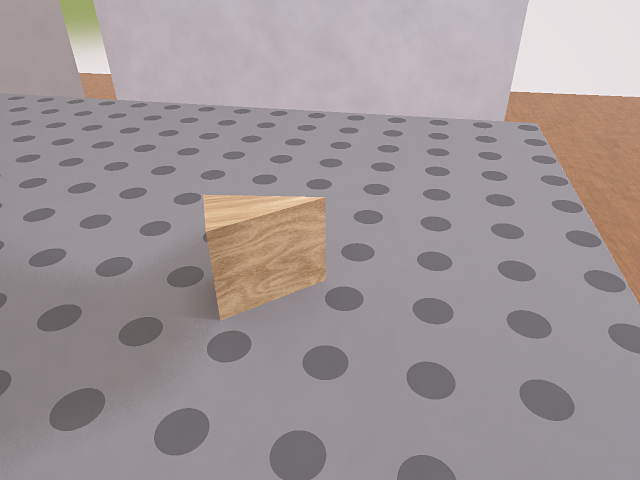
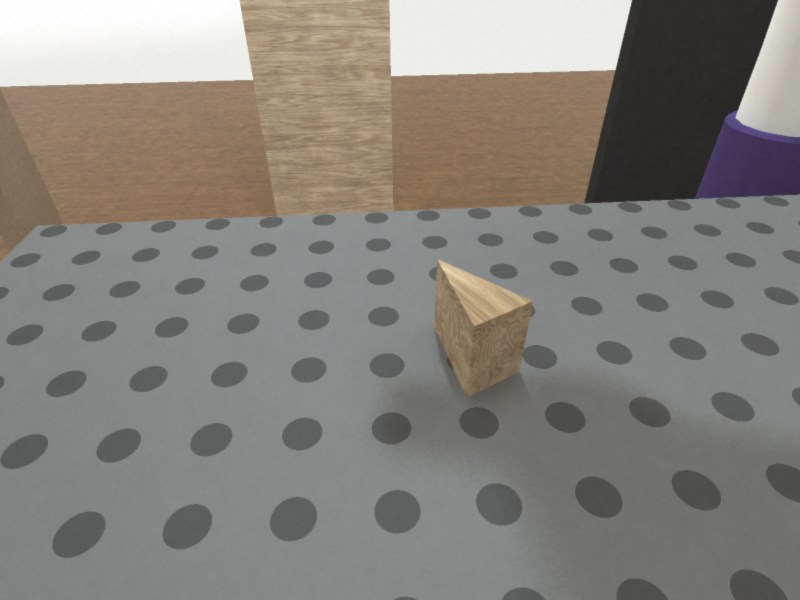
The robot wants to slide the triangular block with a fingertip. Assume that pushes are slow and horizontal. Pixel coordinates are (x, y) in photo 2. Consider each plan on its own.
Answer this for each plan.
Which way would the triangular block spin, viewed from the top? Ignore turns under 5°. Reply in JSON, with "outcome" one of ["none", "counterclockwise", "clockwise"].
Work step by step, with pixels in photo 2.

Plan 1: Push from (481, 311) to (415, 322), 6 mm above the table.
Center of mass: (475, 330)
Looking along the push, its line passes 28 mm right of the center of mass.
Pushing on the right turns it counterclockwise.
Answer: {"outcome": "counterclockwise"}

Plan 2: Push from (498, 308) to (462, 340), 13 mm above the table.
Center of mass: (475, 330)
Looking along the push, its line passes 5 mm right of the center of mass.
Pushing on the right turns it counterclockwise.
Answer: {"outcome": "counterclockwise"}
